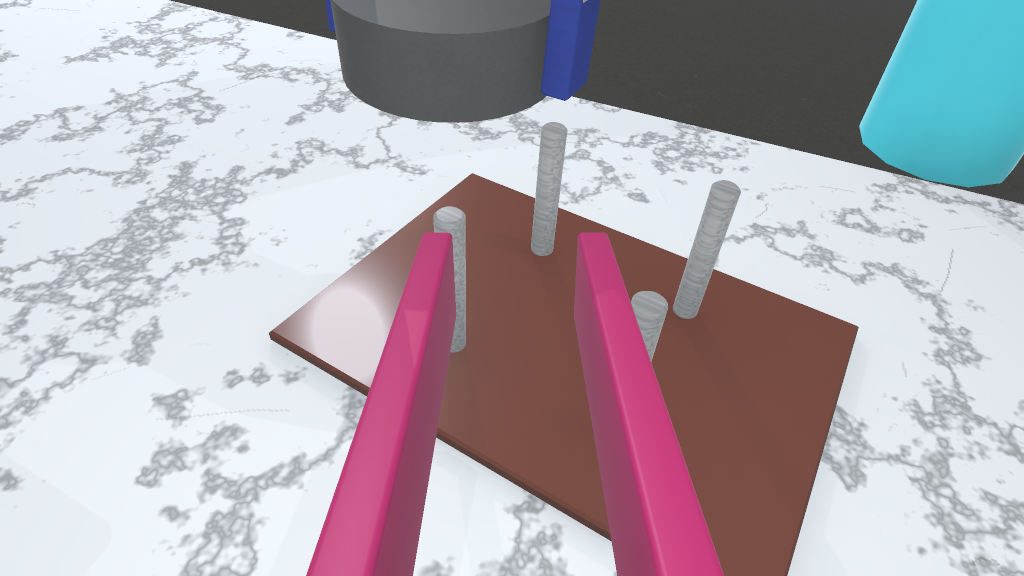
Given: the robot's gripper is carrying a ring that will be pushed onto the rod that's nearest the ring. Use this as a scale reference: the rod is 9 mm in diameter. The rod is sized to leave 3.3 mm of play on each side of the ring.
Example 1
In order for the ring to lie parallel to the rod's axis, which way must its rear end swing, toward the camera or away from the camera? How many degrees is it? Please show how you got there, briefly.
If it were straight, the ring would be seen about 66° from end-on
It's seen about 65° from end-on
Its rear end leans 66 - 65 = 1° toward the camera, so its bottom points away from the camera
=> Away, 1 deg
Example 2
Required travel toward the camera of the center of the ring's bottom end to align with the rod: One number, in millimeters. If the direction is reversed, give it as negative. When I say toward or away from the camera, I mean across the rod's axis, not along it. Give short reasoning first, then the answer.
Bottom at [451, 69], rod at [449, 214]
Gap along the axis ≈ 40.6 mm
Pushed straight on, it lands at [454, 208]
Its miss has a component of 5.6 px away from the camera
Scale that way ≈ 2.14 px/mm
Offset = 5.6 / 2.14 = 2.6 mm
=> 2.6
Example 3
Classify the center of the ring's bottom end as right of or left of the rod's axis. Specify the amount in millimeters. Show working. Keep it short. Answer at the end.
Bottom at [451, 69], rod at [449, 214]
Gap along the axis ≈ 40.6 mm
Pushed straight on, it lands at [454, 208]
Its miss has a component of 5.4 px right
Scale that way ≈ 3.59 px/mm
Offset = 5.4 / 3.59 = 1.5 mm
=> Right, 1.5 mm
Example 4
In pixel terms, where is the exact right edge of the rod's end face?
[462, 214]
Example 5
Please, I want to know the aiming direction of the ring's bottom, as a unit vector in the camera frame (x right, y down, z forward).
[-0.04, 0.71, 0.70]
